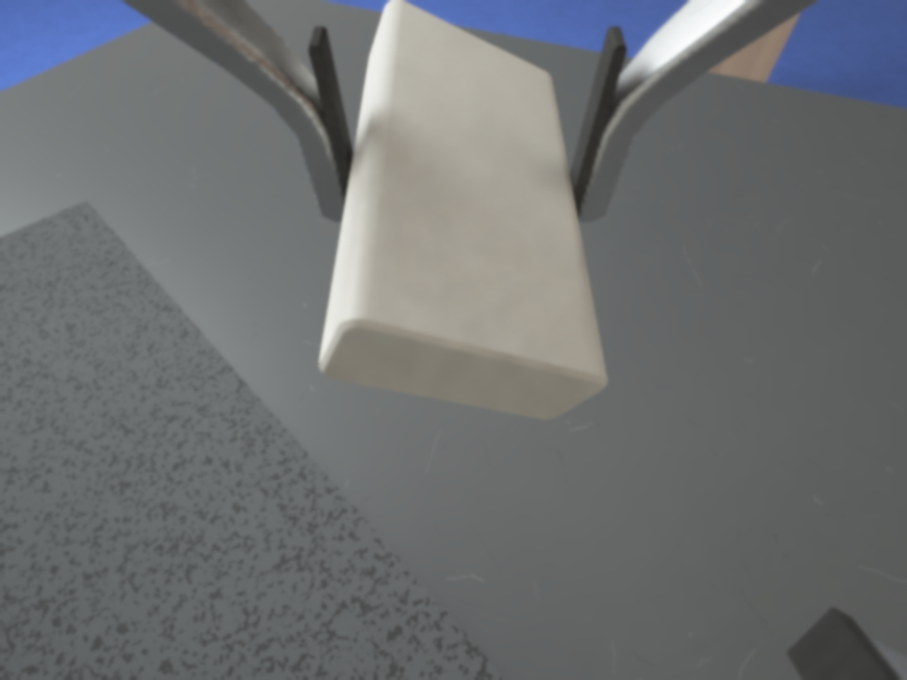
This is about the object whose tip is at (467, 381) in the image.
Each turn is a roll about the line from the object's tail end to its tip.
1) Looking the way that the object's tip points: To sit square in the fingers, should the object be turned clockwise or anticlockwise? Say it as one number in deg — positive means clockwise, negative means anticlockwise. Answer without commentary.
24.8
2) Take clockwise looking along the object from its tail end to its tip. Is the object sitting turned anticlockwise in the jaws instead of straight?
Yes
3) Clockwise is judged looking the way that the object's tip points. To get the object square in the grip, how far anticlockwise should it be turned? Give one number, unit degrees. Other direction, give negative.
-24.8
